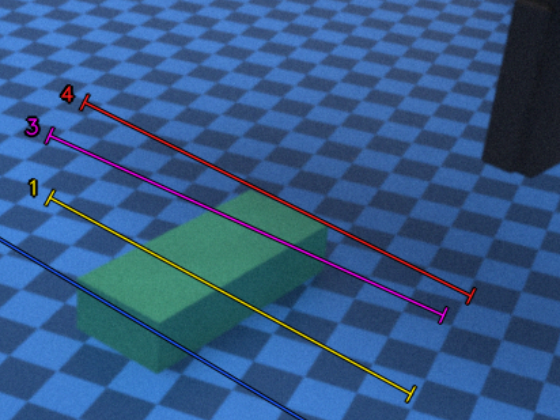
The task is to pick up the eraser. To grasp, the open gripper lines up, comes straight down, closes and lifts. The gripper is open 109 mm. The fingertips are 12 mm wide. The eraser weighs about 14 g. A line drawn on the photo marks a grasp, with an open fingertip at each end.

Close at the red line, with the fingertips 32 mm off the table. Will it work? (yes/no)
no
